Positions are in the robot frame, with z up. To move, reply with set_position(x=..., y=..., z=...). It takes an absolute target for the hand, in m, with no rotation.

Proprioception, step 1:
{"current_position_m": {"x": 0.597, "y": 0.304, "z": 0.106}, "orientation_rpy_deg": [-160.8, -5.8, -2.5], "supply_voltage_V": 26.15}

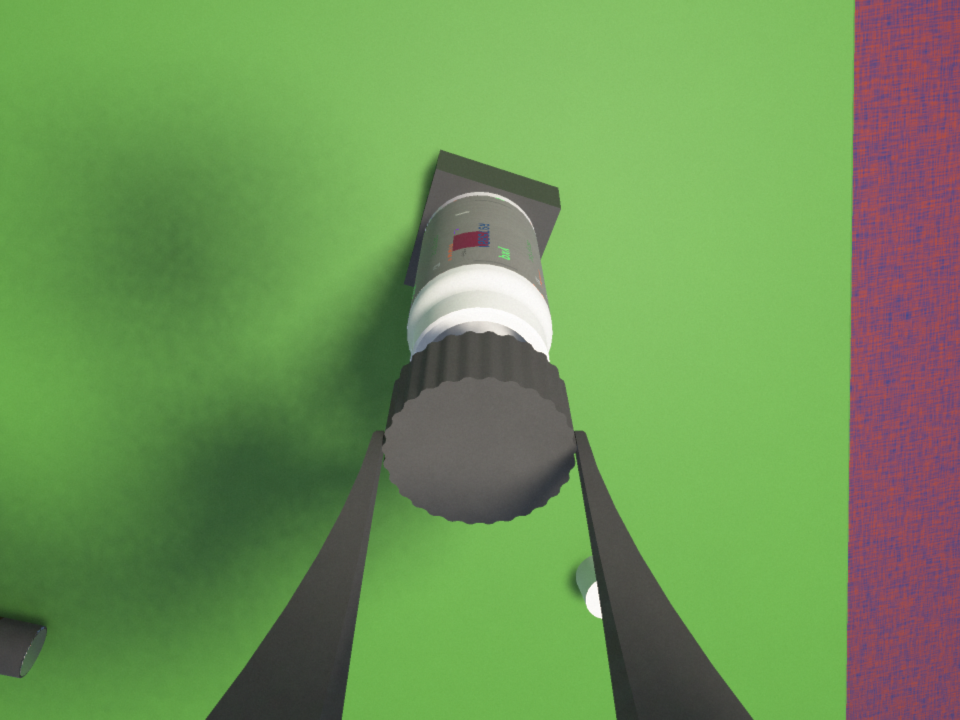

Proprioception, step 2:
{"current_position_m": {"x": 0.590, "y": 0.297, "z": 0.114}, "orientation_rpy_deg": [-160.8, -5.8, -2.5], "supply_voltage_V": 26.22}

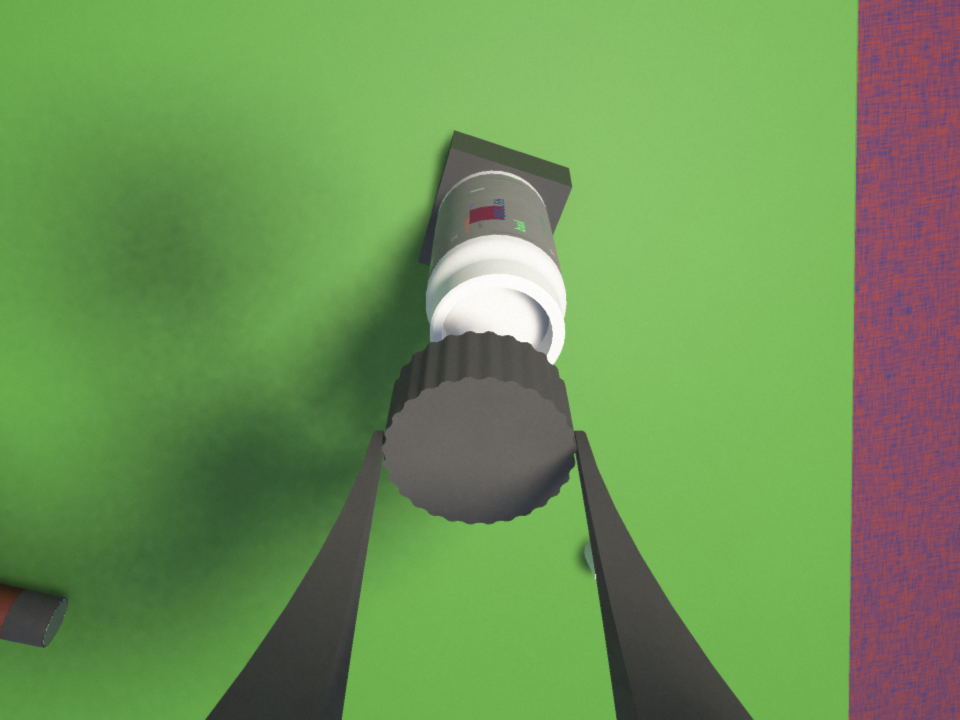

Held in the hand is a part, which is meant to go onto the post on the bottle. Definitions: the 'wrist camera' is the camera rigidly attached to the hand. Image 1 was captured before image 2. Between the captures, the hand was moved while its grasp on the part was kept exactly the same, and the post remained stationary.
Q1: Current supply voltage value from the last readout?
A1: 26.22 V
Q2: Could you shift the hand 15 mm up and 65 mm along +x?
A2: set_position(x=0.655, y=0.297, z=0.129)
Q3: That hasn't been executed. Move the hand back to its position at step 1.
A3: set_position(x=0.597, y=0.304, z=0.106)
